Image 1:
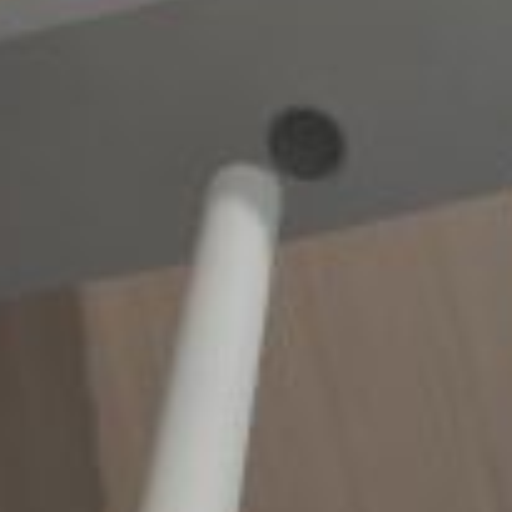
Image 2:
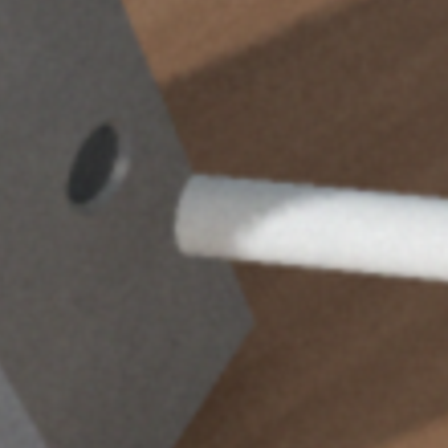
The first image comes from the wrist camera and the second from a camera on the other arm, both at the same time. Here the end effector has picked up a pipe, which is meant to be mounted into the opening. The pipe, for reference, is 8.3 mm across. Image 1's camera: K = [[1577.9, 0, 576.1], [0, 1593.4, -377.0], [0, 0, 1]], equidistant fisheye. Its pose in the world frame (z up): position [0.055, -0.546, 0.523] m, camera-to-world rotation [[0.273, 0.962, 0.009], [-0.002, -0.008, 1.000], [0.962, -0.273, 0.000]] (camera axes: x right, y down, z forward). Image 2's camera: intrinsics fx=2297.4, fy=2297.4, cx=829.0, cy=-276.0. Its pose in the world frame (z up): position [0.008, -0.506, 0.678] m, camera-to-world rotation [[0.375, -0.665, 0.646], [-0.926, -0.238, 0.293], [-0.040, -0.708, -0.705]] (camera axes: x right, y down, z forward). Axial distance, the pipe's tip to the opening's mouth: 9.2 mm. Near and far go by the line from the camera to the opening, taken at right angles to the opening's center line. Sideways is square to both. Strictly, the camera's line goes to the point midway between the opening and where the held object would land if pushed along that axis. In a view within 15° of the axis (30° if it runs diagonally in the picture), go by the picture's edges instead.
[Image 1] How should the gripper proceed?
Tilt the pipe's tail end 11° left and 10° toward the camera, pivoting on its leading end. Shift the pipe 3.1 mm right and 4.8 mm toward the camera. Then guide it straight in.

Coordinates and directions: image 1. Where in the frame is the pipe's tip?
(244, 195)

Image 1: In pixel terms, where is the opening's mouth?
(302, 147)

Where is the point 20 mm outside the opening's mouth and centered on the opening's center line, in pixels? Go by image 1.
(270, 209)

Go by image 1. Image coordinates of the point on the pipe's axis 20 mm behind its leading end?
(224, 306)

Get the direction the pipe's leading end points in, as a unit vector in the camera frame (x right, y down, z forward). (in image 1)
[-0.08, -0.23, 0.97]

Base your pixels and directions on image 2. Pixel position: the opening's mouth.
(100, 167)

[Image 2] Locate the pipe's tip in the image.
(192, 214)

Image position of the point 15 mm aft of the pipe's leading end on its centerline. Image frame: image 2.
(327, 227)

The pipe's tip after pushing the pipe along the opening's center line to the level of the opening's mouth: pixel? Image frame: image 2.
(120, 188)

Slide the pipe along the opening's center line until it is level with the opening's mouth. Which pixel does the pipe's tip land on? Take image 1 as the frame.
(260, 167)
